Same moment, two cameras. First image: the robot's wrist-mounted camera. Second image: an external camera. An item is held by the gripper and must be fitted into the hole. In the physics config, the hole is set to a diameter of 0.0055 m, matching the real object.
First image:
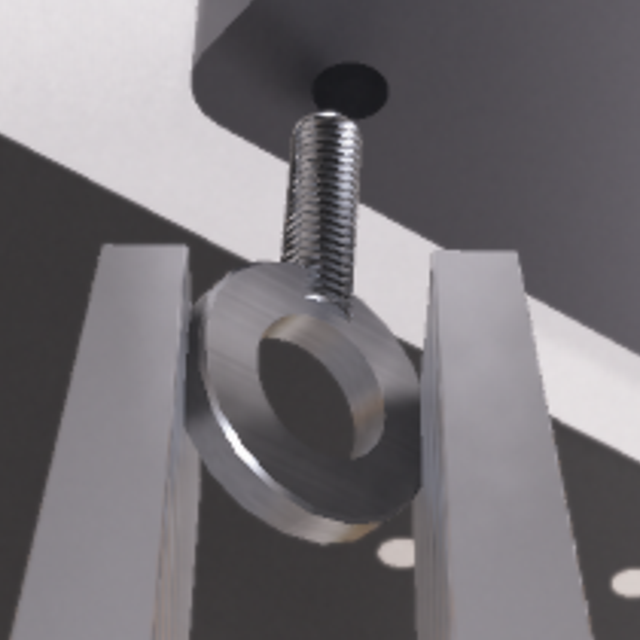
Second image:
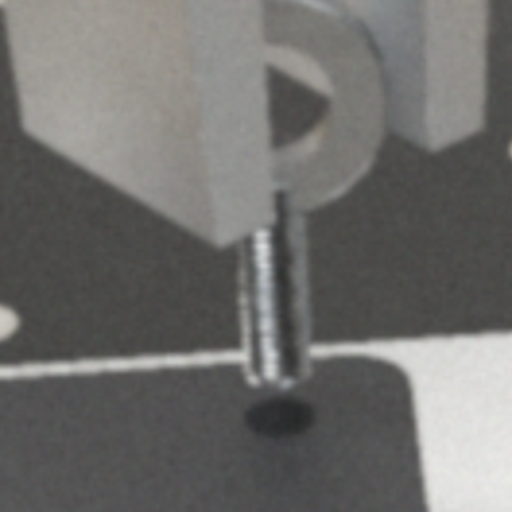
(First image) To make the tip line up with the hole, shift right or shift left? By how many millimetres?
Right, 1.6 mm
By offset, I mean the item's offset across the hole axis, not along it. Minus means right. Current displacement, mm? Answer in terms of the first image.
1.6 mm
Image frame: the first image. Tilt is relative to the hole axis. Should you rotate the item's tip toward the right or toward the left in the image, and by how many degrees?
Toward the left, 3°
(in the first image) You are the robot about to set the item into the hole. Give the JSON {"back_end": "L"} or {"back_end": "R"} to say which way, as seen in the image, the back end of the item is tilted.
{"back_end": "L"}
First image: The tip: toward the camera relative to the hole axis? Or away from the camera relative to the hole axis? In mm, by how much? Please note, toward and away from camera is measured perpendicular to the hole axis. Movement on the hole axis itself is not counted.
Away, 1.9 mm
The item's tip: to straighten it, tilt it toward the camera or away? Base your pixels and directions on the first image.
Away, by 2°.
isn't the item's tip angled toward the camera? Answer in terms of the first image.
yes
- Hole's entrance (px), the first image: [350, 91]
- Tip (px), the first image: [327, 134]
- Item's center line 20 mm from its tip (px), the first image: [310, 361]
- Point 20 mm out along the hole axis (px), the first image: [351, 306]
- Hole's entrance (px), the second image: [279, 417]
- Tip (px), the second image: [278, 373]
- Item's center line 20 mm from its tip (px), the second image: [267, 132]
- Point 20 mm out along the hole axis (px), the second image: [265, 184]
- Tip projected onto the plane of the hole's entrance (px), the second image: [279, 398]
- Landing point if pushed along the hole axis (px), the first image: [327, 111]
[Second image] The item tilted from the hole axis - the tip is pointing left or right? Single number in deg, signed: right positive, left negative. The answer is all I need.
-1
